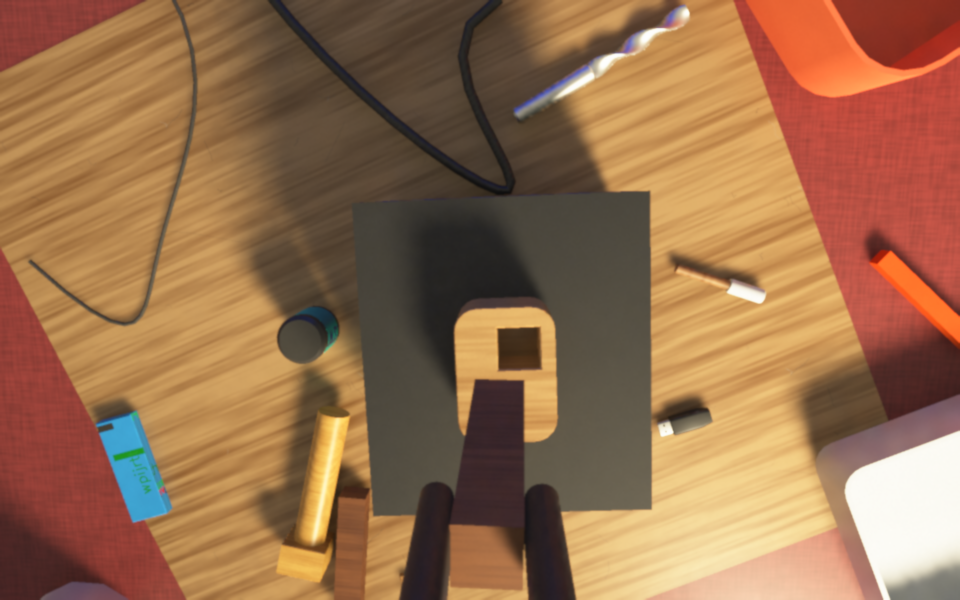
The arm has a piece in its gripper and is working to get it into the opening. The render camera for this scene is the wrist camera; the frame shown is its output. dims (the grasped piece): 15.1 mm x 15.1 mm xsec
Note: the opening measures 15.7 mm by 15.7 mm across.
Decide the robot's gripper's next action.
Swing the piece's rear end 8 degrees toward the top of the picture, pivoting on its tip. Roll it 3 degrees anticlockwise, as seen from its rear end. Shift the piece 7 mm to the right and 7 mm toward the top of the picture. Then slide it straight in.
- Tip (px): (499, 402)
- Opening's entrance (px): (518, 348)
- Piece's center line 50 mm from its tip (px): (492, 491)
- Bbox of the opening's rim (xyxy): [496, 326, 540, 369]
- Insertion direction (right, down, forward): [0.03, -0.15, 0.99]
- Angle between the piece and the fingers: 4 degrees
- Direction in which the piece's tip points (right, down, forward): [0.06, -0.29, 0.96]
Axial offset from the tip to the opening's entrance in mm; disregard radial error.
Unclear from nearly end-on: probably 41 to 68 mm. A side view would help.
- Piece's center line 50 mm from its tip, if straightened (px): (497, 464)
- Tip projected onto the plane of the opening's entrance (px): (500, 366)
